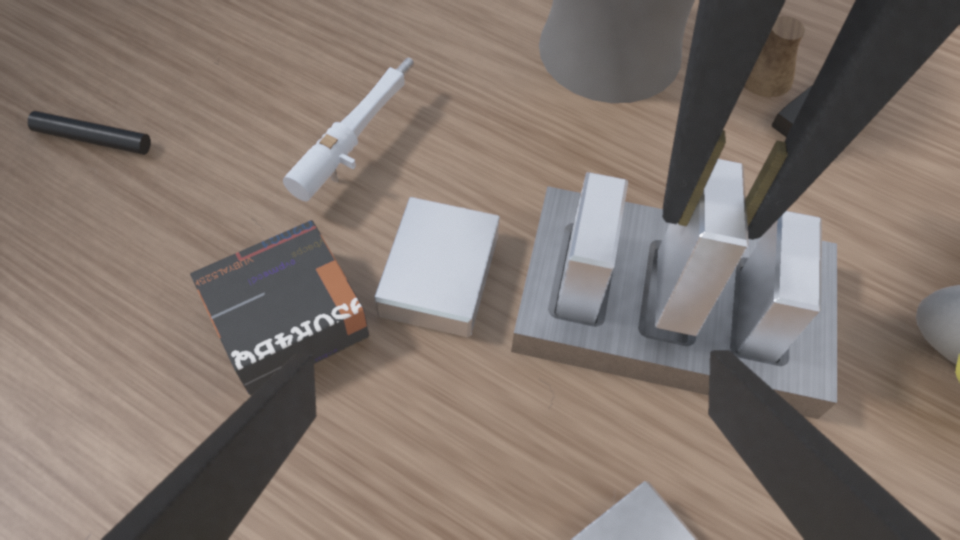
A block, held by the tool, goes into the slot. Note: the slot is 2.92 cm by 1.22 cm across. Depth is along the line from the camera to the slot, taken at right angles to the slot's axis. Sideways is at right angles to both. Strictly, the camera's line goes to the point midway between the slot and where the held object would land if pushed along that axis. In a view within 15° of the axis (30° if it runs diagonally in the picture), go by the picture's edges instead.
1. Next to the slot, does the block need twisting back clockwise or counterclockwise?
clockwise
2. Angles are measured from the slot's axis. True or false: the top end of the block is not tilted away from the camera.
False
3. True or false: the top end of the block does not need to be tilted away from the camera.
True
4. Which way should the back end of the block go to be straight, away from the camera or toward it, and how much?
Toward the camera, 10 degrees.
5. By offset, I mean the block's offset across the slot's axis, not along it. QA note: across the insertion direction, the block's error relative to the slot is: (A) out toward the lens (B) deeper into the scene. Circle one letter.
A
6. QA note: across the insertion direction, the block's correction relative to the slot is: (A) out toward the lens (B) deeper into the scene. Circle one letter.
B
